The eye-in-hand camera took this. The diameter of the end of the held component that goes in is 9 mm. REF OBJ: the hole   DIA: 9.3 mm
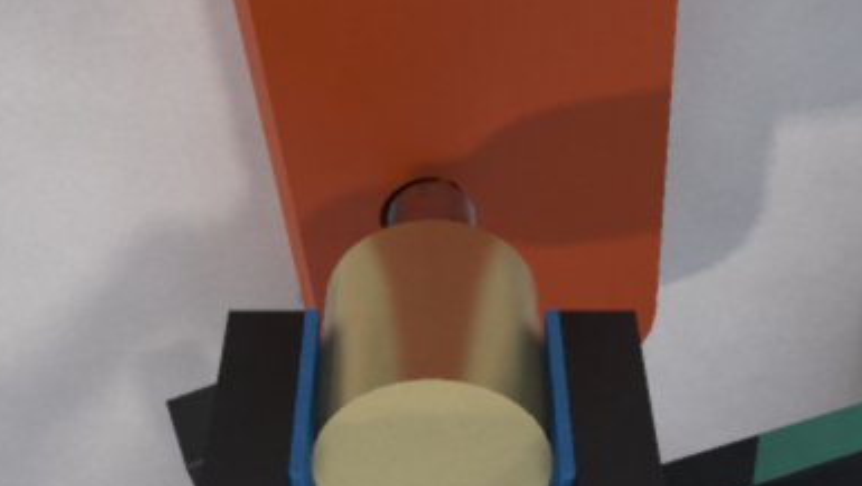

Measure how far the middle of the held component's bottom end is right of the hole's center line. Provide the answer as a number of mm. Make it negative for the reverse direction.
0.8
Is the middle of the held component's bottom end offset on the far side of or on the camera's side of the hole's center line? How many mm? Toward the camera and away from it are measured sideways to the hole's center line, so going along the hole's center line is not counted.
Camera's side, 1.6 mm
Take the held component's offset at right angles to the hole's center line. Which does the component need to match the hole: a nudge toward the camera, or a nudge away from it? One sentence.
It needs a nudge away from the camera.
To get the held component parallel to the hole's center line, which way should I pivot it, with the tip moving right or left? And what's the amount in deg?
Left, 14°
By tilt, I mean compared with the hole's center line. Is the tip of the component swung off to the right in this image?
Yes.
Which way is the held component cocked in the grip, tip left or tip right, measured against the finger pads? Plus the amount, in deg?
0°
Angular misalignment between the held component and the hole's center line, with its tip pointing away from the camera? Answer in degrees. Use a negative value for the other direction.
14
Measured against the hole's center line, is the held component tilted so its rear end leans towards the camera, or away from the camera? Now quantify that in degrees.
Towards, 14°
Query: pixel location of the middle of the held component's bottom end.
(432, 216)
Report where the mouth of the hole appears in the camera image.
(421, 210)
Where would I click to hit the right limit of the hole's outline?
(462, 192)
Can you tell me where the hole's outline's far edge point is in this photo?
(433, 237)
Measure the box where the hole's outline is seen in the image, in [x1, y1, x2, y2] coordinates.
[379, 176, 463, 242]
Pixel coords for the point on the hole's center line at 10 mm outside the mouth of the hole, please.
(450, 277)
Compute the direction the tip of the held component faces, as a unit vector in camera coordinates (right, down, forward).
[0.00, -0.66, 0.75]
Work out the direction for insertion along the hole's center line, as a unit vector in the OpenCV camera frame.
[-0.29, -0.74, 0.61]
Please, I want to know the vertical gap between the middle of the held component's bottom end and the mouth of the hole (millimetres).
2.9 mm
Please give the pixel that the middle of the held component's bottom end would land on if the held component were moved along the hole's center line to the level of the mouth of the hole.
(424, 197)
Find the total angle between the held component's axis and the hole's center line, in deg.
19°
